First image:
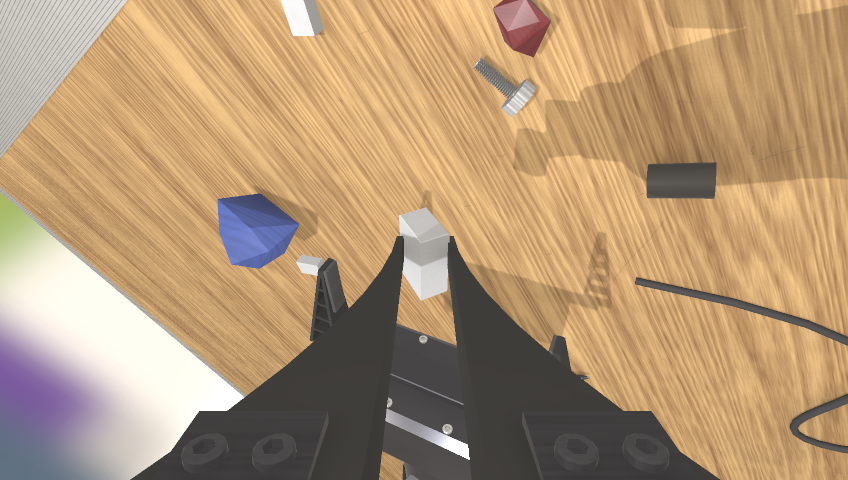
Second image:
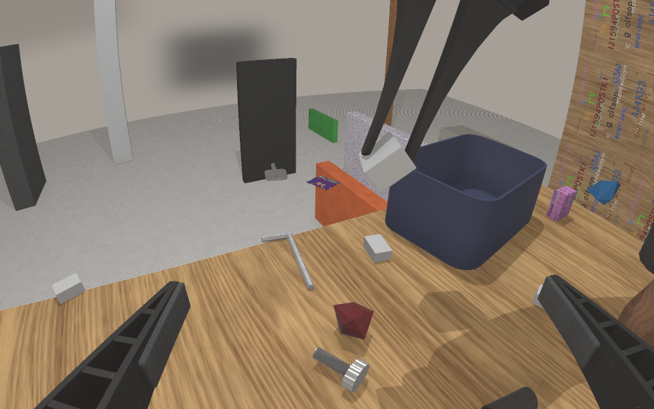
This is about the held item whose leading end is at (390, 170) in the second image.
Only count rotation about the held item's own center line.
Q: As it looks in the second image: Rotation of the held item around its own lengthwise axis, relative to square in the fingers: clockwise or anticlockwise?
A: Clockwise
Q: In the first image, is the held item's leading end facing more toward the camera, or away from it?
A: Away
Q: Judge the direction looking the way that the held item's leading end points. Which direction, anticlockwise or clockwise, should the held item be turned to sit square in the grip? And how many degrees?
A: Clockwise, 26.8 degrees
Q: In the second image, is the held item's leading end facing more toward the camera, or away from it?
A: Toward
